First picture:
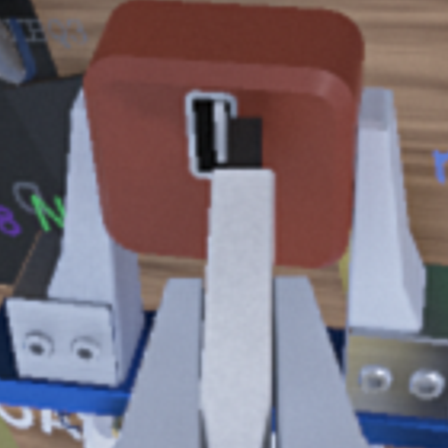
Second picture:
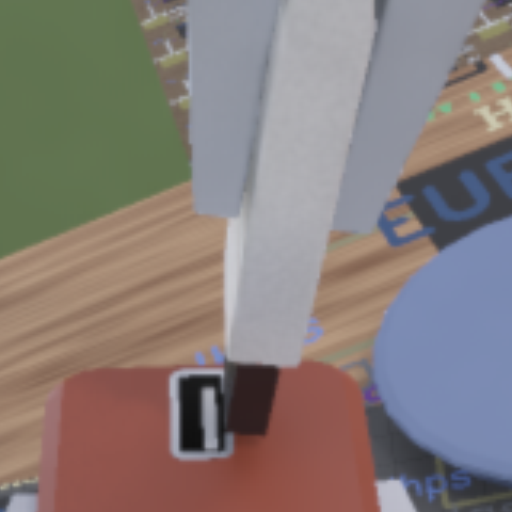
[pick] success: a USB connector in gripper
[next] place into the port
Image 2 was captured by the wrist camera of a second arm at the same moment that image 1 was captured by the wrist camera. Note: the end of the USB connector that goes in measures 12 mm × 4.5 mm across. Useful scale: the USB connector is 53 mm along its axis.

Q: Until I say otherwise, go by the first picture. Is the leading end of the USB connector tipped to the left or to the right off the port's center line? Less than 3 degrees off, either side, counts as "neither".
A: Left
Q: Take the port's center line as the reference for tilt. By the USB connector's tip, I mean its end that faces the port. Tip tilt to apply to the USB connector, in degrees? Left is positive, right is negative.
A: -8°
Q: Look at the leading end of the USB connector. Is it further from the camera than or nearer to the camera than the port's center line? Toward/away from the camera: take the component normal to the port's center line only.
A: Nearer
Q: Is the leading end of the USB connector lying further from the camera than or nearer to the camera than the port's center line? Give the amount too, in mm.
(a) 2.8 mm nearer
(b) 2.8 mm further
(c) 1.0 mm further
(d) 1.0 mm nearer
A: d
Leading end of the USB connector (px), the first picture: x=245, y=151
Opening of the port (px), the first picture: x=213, y=136
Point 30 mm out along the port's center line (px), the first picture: x=168, y=295
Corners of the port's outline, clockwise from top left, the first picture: x=191, y=96, x=230, y=99, x=233, y=175, x=197, y=172
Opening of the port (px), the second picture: x=201, y=412
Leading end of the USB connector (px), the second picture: x=244, y=396
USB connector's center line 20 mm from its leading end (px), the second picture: x=271, y=249
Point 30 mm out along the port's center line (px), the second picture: x=191, y=174
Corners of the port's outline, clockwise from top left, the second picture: x=177, y=375, x=222, y=374, x=226, y=452, x=179, y=453
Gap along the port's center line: 2.4 mm
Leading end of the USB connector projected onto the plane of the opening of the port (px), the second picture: x=244, y=412
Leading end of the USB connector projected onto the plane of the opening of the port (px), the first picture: x=248, y=140
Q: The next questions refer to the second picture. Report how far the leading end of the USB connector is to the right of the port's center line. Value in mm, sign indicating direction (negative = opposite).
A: 4.7
